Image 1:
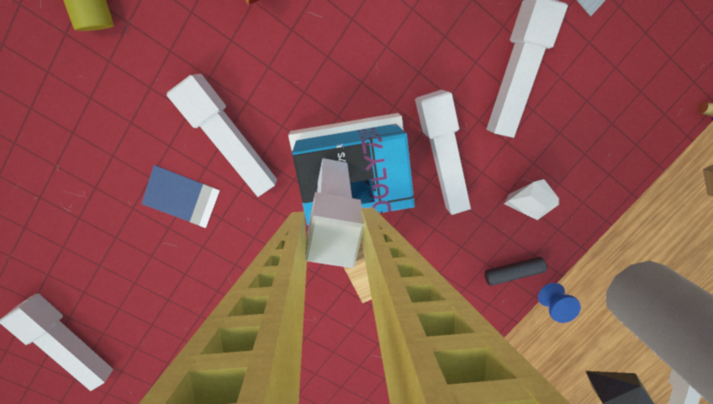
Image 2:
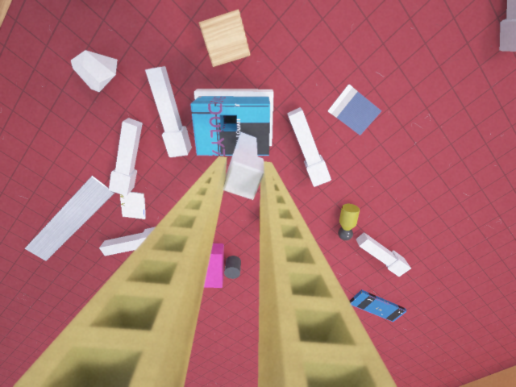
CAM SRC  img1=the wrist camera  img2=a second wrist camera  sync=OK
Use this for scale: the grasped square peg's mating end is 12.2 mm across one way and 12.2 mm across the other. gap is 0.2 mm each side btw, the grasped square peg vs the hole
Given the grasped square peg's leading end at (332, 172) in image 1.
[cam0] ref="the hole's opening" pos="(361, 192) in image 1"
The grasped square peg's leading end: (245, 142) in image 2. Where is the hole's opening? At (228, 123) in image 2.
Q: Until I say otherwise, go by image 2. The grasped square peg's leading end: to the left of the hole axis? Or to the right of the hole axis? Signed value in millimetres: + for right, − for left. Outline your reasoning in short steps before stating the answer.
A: Tip at (245, 142), hole at (228, 123)
Gap along the axis ≈ 2.4 mm
Pushed straight in, it lands at (246, 141)
Its miss has a component of 20.7 px right
Scale that way ≈ 1.34 px/mm
Offset = 20.7 / 1.34 = 15.4 mm
Answer: +15.4
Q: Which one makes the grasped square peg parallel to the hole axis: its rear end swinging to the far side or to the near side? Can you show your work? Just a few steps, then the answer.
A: Tip at (245, 142)
50 mm back along its center line: (244, 166)
If it were straight, that would be at (242, 170)
The difference has a component of 4.4 px to the near side
At about 1.55 px/mm, that's 4.4 / 1.55 = 2.8 mm
Its rear end leans asin(2.8 / 50) = 3° that way, so its tip points to the far side
Answer: far side
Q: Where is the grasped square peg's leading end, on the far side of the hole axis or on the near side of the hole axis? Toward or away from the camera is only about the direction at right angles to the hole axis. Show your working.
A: Image 2: tip at (245, 142), hole at (228, 123)
Image 1: tip at (332, 172), hole at (361, 192)
Let g be the gap along the axis, d the offset away from image 2's camera, and s the offset to the right in image 2
s ≈ 15.4 mm
In image 2 it looks 8.7 mm out along the axis: 0.28 g + 0.95 d - 0.13 s = 8.7
In image 1 it looks -13.3 mm out along the axis: 0.33 g - 0.89 d - 0.3 s = -13.3
Solving: g = 2.3 mm, d = 10.6 mm
Answer: far side
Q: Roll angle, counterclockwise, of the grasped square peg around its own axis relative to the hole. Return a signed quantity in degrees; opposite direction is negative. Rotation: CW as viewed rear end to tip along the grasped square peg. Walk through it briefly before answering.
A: Across its tip, its midline runs from (238, 139) to (253, 145)
Matched to the hole, that would run from (237, 142) to (253, 142)
So it's rolled about 21° clockwise
Answer: -21
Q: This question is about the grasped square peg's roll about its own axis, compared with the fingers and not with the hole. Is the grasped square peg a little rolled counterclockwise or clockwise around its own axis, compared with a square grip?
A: clockwise
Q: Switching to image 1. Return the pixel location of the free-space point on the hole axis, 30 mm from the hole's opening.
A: (366, 214)
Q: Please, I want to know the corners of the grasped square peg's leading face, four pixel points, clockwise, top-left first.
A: (322, 158), (347, 162), (342, 185), (318, 181)
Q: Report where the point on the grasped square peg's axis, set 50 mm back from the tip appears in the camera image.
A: (333, 215)
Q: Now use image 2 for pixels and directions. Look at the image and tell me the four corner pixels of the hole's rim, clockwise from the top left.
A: (219, 114), (236, 114), (237, 131), (220, 131)
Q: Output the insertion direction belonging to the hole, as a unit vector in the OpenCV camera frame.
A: [0.00, -0.50, 0.87]
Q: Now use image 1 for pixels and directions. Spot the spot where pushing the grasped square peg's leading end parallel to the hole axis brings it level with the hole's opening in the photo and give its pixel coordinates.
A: (332, 170)
